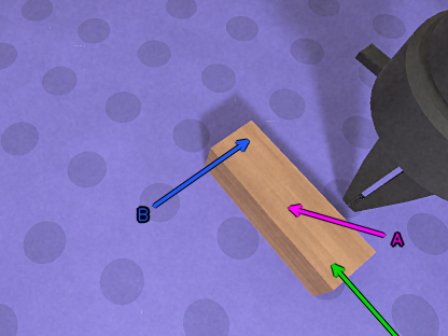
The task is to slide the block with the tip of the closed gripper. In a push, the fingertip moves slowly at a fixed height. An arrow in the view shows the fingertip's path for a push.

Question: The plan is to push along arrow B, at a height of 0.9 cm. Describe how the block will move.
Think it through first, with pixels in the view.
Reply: The push goes from (154, 205) to (247, 141).
In the view, it goes mostly right.
The center of mass is at (281, 204). Projected to the push's height, it's at (277, 208).
The push's line passes above the center of mass.
Pushing right, above the center of mass, turns it clockwise.
Answer: It slides, and turns clockwise by about 30° (seen from above).
